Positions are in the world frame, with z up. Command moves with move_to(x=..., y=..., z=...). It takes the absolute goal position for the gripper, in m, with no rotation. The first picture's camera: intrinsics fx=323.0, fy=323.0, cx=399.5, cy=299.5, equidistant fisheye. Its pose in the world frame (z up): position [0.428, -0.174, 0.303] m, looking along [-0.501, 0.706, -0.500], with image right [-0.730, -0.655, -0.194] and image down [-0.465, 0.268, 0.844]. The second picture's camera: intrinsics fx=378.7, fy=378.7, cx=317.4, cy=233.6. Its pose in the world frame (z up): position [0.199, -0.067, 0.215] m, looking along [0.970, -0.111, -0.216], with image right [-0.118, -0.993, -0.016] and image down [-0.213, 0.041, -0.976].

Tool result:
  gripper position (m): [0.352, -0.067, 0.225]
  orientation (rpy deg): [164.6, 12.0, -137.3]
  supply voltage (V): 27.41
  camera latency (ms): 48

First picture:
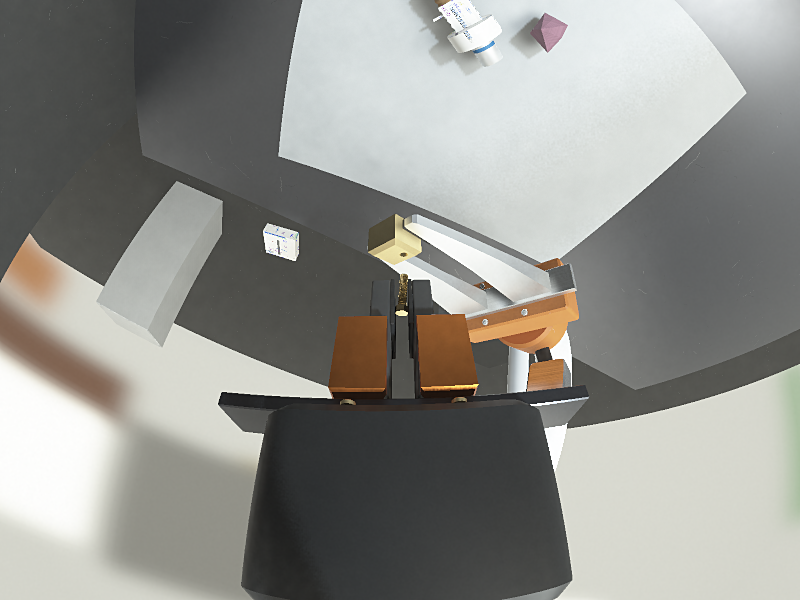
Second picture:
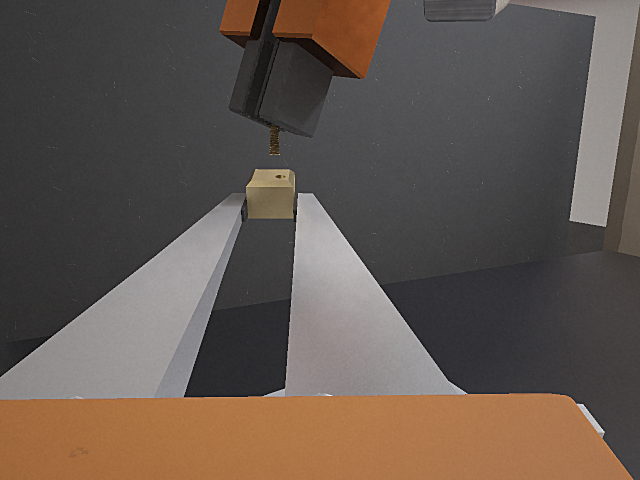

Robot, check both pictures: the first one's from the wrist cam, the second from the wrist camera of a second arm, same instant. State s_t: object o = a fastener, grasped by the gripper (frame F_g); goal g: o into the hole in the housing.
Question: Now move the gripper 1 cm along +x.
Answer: move_to(x=0.362, y=-0.067, z=0.225)
